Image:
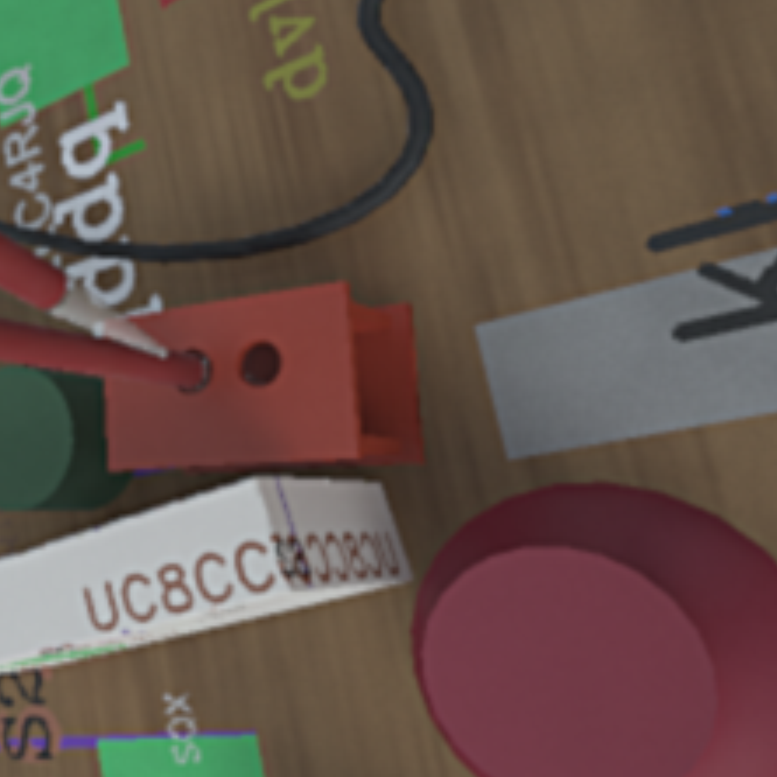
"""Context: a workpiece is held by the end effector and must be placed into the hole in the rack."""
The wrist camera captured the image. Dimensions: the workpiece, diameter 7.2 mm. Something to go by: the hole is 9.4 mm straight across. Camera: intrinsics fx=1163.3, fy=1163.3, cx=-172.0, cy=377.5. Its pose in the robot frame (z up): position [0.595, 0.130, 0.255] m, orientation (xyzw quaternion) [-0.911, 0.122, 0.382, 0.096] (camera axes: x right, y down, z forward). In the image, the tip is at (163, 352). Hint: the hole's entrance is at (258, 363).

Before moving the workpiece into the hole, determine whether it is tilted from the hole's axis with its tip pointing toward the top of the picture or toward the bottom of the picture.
down

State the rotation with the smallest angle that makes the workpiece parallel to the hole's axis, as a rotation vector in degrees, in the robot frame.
[13, 0, 0]

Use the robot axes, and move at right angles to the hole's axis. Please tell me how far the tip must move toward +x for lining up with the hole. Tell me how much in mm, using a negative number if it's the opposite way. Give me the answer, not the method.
0

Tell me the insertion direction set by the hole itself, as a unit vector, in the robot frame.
[0.00, 0.00, -1.00]

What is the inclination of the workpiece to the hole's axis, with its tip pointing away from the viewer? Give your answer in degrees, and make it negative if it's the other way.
-6.1

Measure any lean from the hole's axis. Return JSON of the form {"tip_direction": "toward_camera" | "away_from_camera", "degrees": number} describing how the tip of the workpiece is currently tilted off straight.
{"tip_direction": "toward_camera", "degrees": 6.1}
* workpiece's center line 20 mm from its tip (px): (96, 314)
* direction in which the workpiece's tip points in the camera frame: [0.73, 0.30, 0.61]
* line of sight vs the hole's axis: 26.4 degrees
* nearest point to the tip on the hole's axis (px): (160, 344)
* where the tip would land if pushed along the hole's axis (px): (261, 370)
